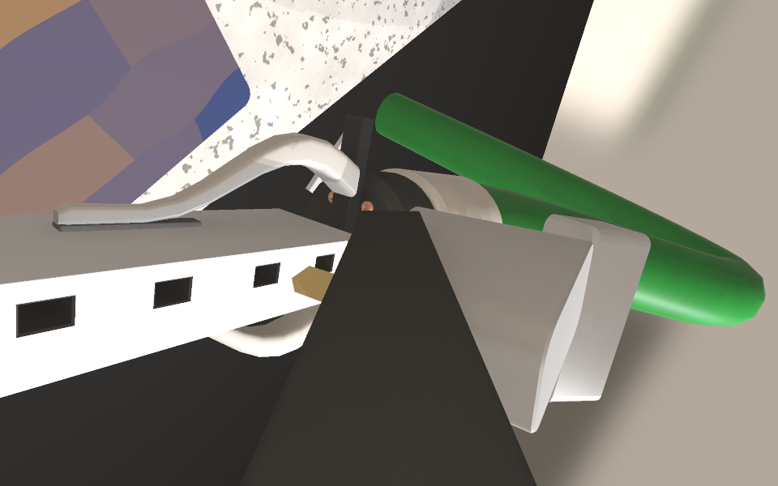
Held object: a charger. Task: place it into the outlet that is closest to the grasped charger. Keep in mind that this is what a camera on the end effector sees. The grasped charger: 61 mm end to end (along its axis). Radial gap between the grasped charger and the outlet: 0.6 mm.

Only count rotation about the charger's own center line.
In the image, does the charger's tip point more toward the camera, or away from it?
away

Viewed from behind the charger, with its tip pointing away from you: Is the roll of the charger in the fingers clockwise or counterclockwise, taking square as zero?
counterclockwise

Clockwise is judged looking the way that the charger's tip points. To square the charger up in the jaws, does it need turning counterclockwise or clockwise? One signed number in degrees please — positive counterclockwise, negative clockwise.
-2
